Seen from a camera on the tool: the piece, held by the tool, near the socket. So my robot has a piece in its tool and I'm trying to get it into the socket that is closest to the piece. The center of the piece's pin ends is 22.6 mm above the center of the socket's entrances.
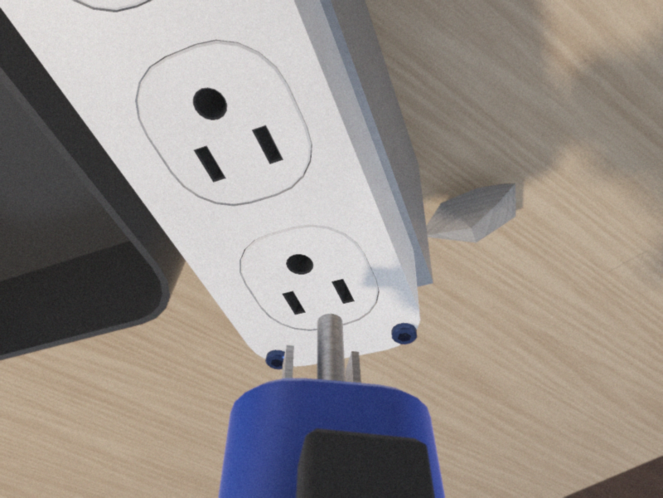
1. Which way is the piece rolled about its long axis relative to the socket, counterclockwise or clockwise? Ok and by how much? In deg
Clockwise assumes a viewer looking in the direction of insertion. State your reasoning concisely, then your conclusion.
Across its tip, its midline runs from (287, 336) to (361, 343)
Matched to the socket, that would run from (290, 349) to (359, 331)
So it's rolled about 31° clockwise
Final answer: clockwise, 31°

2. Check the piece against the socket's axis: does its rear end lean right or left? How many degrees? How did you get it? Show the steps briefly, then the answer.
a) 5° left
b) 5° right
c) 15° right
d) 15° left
Tip at (324, 340)
10 mm back along its center line: (325, 385)
If it were straight, that would be at (320, 384)
The difference has a component of 4.8 px right
At about 5.66 px/mm, that's 4.8 / 5.66 = 0.8 mm
Its rear end leans asin(0.8 / 10) = 5° that way, so its tip points left
Final answer: b

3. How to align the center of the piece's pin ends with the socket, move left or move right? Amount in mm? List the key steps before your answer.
Tip at (324, 340), socket at (309, 282)
Gap along the axis ≈ 22.6 mm
Pushed straight in, it lands at (332, 262)
Its miss has a component of 19.6 px right
Scale that way ≈ 4.38 px/mm
Offset = 19.6 / 4.38 = 4.5 mm
Final answer: left, 4.5 mm

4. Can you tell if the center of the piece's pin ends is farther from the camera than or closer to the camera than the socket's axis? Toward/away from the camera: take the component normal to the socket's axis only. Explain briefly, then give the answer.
Tip at (324, 340), socket at (309, 282)
Gap along the axis ≈ 22.6 mm
Pushed straight in, it lands at (332, 262)
Its miss has a component of 22.7 px closer to the camera
Scale that way ≈ 3.23 px/mm
Offset = 22.7 / 3.23 = 7.0 mm
Final answer: closer

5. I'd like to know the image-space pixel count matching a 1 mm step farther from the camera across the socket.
3.1

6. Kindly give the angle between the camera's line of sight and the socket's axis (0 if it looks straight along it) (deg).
44°

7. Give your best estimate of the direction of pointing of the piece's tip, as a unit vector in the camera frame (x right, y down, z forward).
[-0.02, -0.66, 0.75]
